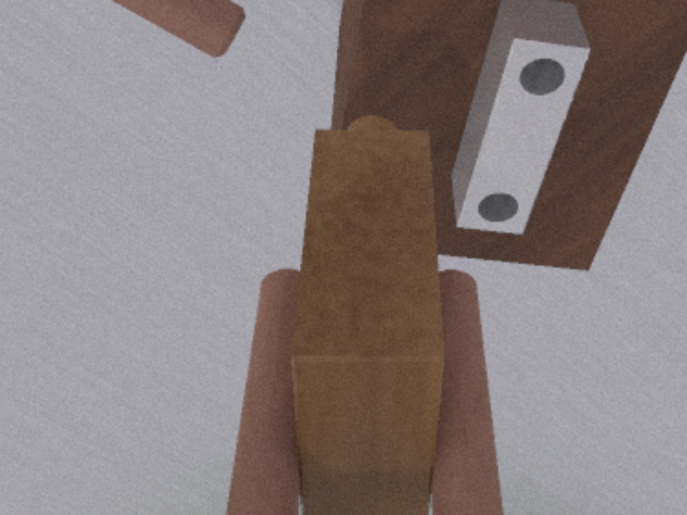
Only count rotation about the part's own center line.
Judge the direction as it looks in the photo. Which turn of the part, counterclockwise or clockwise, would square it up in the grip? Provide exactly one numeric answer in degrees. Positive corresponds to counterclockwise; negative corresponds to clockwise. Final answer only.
0
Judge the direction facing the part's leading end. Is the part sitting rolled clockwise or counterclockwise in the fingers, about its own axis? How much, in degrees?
0 degrees
